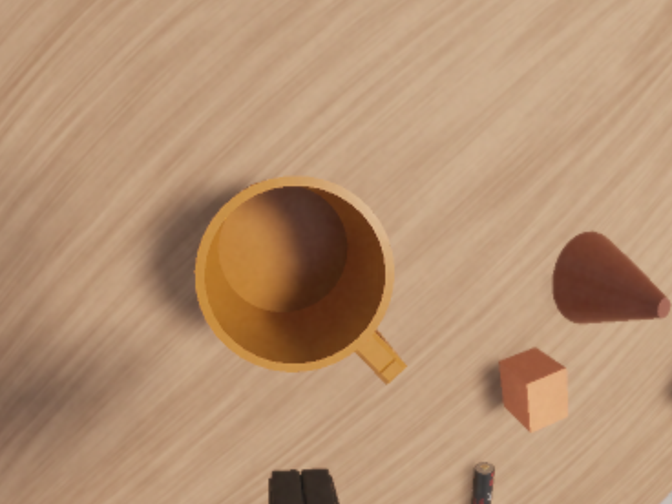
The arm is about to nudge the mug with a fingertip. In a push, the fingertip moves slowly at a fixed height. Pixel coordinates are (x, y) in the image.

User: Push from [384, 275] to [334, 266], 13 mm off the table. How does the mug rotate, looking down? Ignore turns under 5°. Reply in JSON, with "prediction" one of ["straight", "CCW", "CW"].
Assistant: {"prediction": "straight"}

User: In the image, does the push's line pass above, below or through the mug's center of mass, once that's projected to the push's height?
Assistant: Through it

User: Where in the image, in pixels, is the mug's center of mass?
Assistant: [297, 267]

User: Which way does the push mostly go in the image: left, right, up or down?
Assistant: left
